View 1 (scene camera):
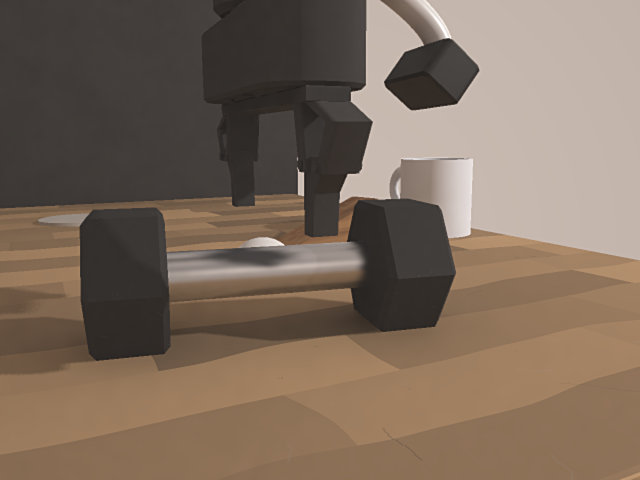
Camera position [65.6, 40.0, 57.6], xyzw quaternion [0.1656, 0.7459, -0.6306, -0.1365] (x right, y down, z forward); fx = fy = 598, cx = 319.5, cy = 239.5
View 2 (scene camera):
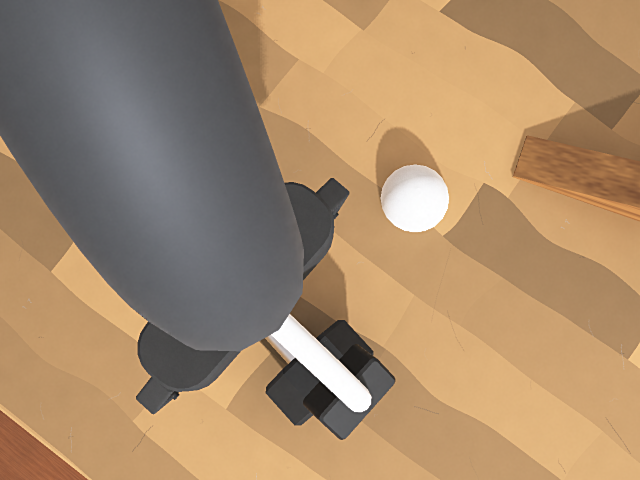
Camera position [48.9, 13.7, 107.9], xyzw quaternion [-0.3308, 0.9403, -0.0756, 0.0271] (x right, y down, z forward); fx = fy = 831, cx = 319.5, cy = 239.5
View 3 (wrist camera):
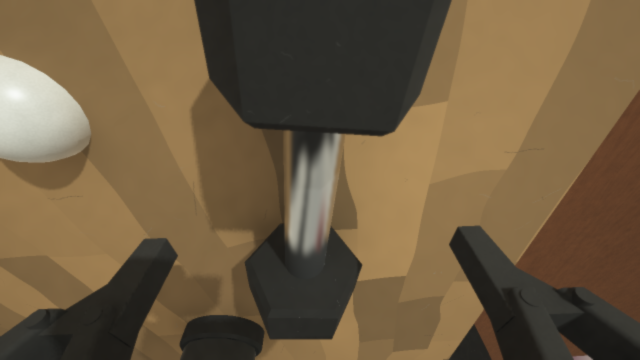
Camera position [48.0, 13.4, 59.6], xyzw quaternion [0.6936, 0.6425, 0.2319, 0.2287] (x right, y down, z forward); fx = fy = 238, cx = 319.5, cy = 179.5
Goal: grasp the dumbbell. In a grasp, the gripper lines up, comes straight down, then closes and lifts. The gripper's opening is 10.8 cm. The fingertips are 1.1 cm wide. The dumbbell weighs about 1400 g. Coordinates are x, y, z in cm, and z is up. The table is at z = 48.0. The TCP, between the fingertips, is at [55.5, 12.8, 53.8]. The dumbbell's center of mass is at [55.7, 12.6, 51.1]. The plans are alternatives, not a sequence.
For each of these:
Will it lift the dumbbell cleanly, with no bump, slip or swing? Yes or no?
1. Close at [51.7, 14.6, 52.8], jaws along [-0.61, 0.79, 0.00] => No
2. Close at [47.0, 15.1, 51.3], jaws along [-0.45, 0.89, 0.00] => No
